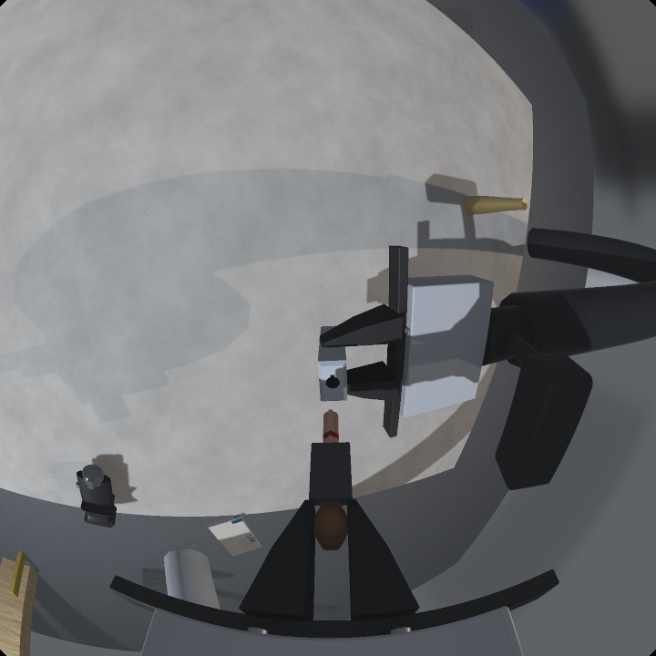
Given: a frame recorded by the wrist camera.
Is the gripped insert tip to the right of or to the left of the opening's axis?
left
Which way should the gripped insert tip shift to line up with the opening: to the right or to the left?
right
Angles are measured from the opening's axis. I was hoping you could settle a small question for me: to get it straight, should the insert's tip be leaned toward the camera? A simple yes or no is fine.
No
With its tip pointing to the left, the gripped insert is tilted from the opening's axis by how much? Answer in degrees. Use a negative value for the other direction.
0.0
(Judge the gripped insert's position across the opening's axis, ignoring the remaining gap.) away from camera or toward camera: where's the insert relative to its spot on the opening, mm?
away from camera, 1.2 mm
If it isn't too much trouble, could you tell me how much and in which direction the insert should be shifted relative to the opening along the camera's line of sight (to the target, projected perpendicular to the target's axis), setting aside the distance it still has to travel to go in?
1.2 mm toward the camera
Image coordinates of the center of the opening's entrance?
(332, 382)
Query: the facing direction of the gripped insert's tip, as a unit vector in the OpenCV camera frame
[0.00, -0.60, 0.80]
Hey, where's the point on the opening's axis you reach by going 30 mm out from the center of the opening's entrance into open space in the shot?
(333, 419)
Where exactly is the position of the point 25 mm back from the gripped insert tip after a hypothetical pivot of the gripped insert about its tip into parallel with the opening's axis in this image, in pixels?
(330, 455)
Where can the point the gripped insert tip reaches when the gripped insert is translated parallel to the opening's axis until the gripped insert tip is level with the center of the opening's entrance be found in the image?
(330, 384)
